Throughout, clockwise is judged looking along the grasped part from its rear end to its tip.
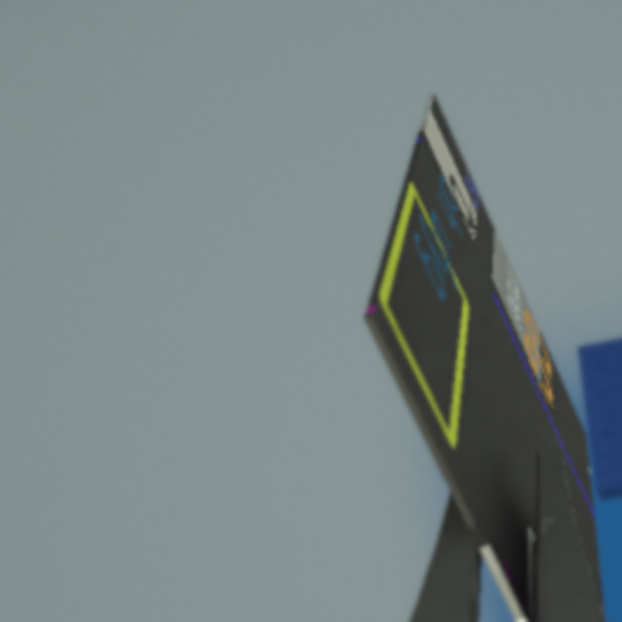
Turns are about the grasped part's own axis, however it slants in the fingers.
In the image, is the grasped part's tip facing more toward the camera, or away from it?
Away
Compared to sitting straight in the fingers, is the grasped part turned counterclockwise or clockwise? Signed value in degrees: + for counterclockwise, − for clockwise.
23.8
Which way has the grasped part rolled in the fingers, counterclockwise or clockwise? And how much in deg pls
Counterclockwise, 23.8 degrees
